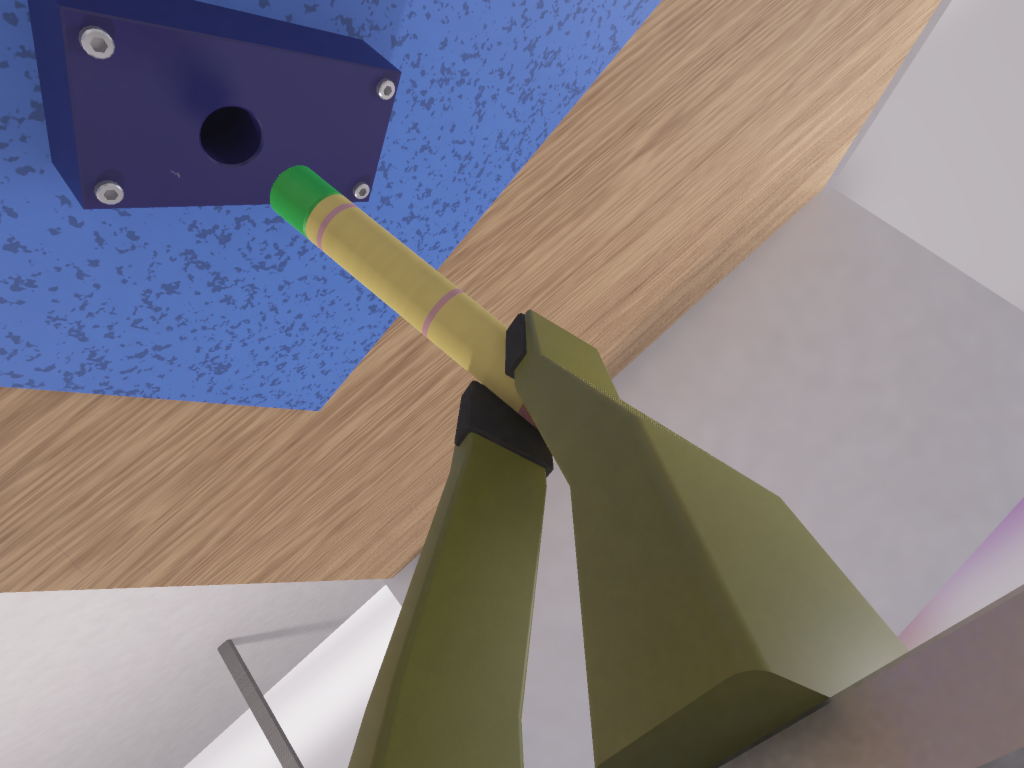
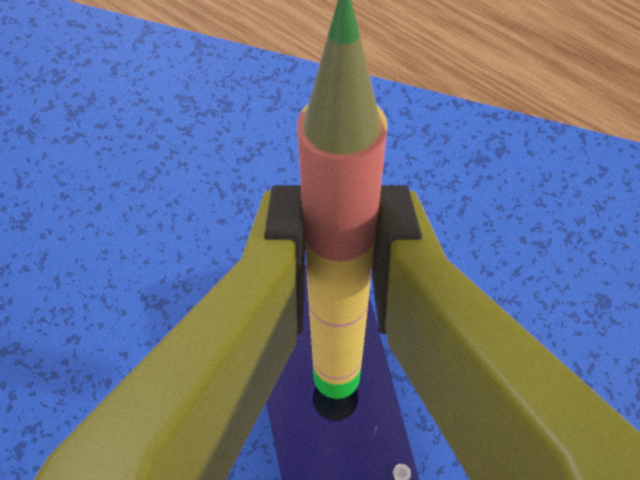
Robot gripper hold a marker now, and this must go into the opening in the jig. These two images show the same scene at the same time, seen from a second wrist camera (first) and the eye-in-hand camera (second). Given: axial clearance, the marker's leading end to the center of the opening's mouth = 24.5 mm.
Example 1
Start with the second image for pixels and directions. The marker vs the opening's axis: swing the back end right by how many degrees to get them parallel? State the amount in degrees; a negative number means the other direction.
1
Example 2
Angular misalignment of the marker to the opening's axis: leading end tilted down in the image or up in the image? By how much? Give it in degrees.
13 degrees down
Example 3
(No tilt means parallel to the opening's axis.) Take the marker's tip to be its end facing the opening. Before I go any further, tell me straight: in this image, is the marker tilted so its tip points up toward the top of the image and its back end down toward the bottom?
No
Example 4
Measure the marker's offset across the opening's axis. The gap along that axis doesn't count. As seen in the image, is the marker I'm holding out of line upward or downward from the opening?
upward
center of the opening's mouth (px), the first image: [233, 137]
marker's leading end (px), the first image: [290, 188]
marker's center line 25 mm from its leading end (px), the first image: [356, 242]
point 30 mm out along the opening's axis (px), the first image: [287, 197]
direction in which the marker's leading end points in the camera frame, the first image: [-0.76, -0.63, 0.14]
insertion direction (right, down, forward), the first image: [-0.65, -0.68, 0.33]
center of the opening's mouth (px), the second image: [335, 396]
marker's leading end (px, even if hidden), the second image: [336, 377]
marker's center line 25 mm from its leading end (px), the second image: [337, 347]
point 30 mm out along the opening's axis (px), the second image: [337, 387]
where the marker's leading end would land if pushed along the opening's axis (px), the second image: [335, 385]
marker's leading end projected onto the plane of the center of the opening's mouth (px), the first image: [246, 141]
